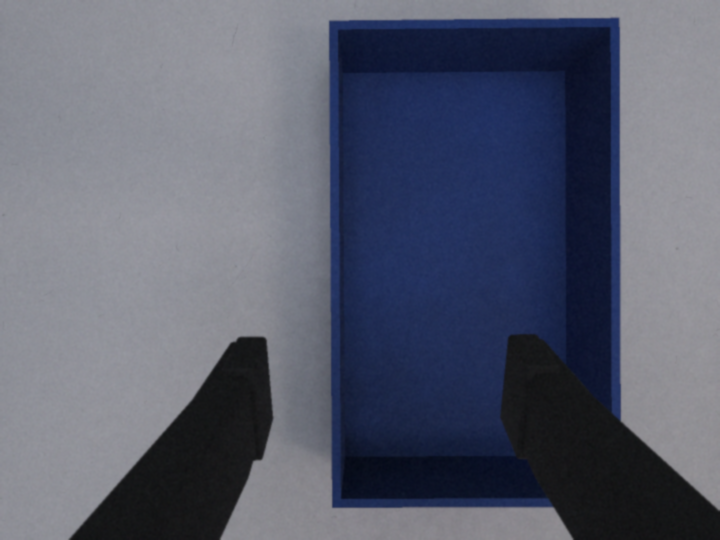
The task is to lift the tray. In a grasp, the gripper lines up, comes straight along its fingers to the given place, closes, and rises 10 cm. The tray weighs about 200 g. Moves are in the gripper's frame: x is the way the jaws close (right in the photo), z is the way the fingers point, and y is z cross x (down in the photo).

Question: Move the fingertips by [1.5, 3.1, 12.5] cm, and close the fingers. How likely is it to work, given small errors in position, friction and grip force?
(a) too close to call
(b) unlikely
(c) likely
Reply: b

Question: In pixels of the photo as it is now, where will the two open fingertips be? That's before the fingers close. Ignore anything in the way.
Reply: [349, 292] and [462, 291]

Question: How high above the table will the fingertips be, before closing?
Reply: 3.3 cm

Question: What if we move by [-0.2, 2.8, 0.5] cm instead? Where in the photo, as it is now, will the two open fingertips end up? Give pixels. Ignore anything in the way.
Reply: [274, 459] and [482, 458]

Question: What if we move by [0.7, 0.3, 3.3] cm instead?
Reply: [314, 328] and [498, 326]
